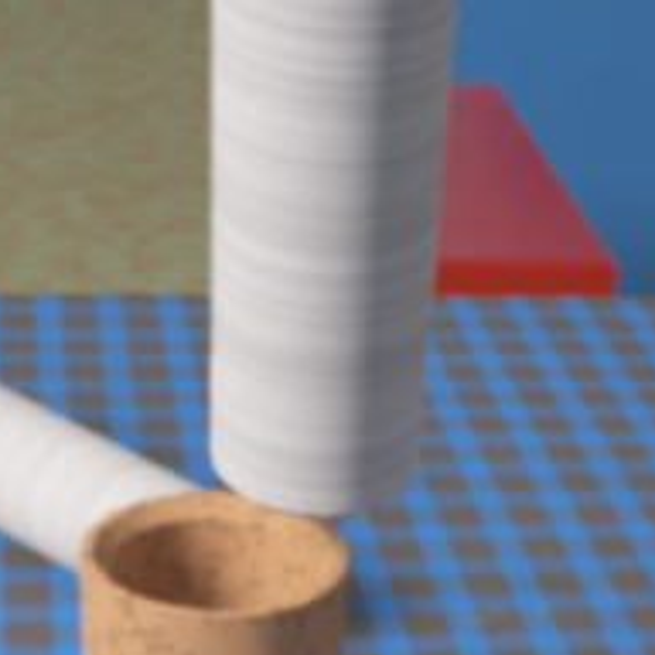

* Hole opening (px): [214, 550]
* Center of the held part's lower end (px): [315, 469]
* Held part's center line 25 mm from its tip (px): [323, 277]
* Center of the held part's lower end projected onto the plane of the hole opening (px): [313, 531]
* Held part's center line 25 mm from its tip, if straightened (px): [322, 263]
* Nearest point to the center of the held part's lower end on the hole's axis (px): [214, 487]
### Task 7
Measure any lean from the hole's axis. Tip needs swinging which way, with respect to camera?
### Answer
Toward the camera.
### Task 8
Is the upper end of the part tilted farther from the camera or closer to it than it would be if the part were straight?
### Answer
closer
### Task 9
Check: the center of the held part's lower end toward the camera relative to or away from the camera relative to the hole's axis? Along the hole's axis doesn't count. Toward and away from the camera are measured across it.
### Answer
Away
